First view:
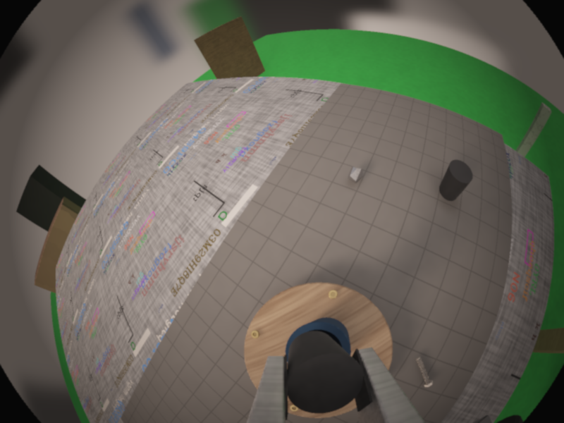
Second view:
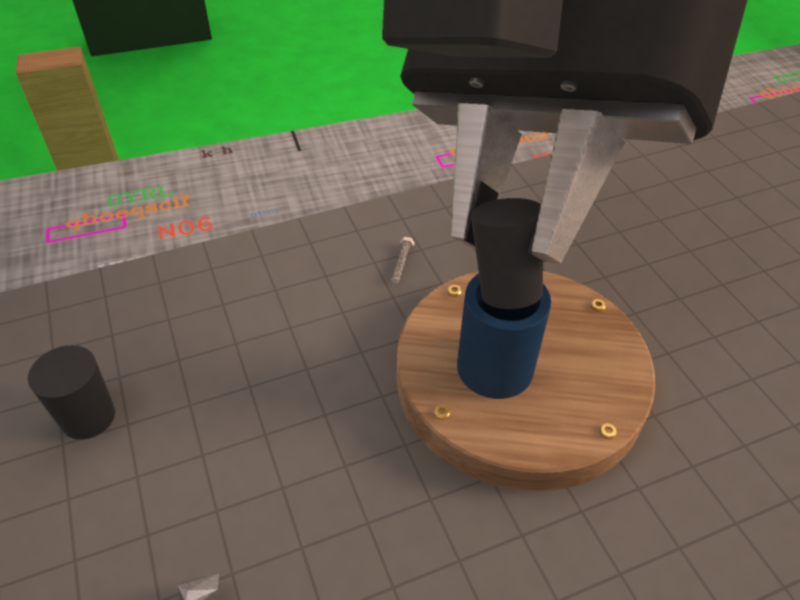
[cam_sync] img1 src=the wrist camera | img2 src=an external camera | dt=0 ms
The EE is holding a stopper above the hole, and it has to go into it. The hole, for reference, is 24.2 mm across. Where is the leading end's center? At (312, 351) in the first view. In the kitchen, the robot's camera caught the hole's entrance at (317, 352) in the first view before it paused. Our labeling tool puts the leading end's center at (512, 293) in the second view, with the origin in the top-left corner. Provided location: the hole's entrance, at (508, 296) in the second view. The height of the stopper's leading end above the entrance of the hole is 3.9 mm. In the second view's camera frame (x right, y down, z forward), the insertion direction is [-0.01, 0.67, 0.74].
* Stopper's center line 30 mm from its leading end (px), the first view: (325, 382)
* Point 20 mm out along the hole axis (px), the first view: (310, 363)
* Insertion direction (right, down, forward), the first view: [0.29, 0.45, 0.84]
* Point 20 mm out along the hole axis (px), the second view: (515, 258)
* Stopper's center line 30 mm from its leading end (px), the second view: (507, 218)
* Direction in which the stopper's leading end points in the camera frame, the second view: [0.13, 0.86, 0.49]
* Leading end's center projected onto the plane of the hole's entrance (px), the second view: (510, 300)
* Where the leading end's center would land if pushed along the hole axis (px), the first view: (313, 350)
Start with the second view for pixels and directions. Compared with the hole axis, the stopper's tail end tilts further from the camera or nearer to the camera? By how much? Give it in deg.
Further, 16°
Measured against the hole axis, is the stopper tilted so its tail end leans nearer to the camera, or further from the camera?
Further
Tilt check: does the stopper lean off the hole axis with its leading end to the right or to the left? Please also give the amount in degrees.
Right, 12°
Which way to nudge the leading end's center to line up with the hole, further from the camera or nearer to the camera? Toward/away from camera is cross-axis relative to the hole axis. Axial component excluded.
Further
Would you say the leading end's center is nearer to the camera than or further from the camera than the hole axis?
Nearer
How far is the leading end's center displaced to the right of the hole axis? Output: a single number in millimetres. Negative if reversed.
1.2
